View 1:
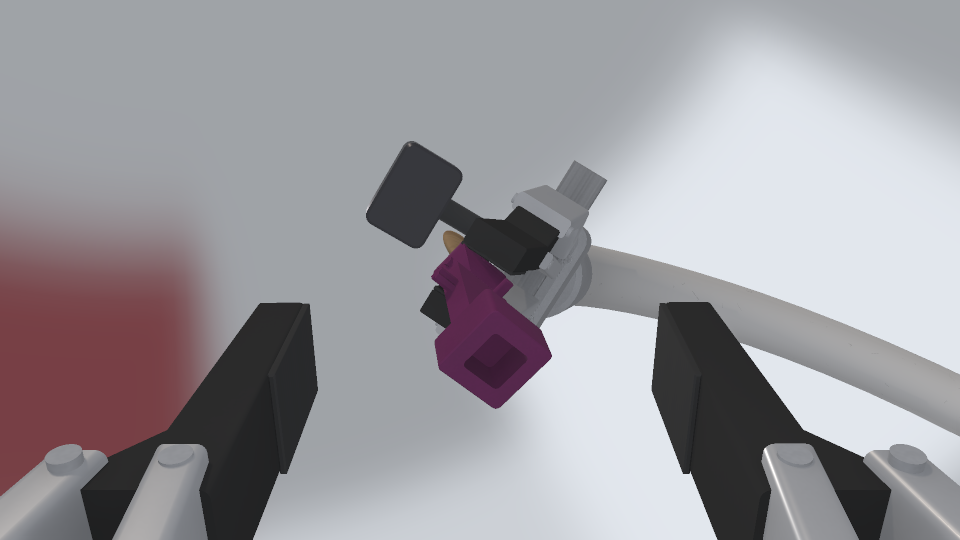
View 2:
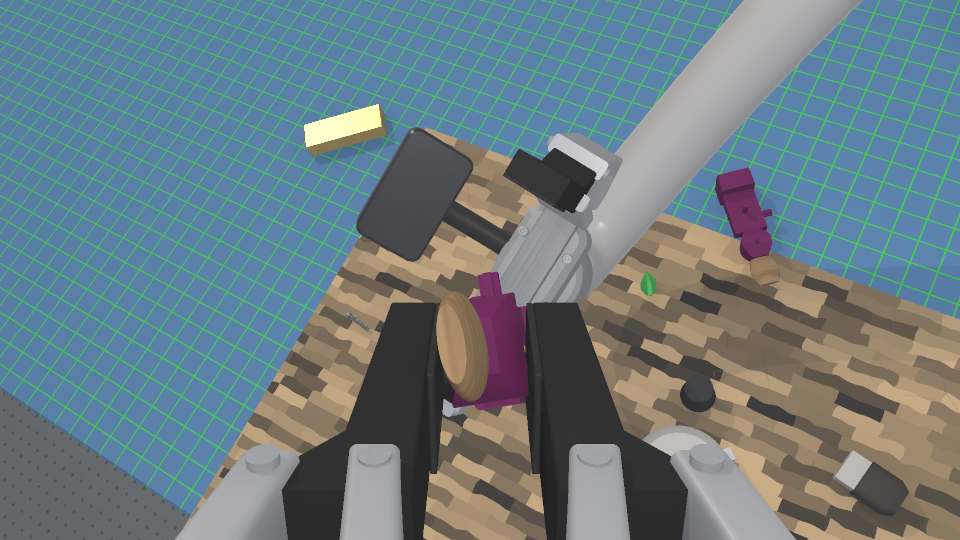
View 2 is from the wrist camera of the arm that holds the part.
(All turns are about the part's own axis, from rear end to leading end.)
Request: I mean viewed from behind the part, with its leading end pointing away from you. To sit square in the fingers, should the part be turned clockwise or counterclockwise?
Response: Clockwise
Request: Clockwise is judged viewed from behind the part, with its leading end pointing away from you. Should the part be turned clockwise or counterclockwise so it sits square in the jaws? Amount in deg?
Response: Clockwise, 9 degrees
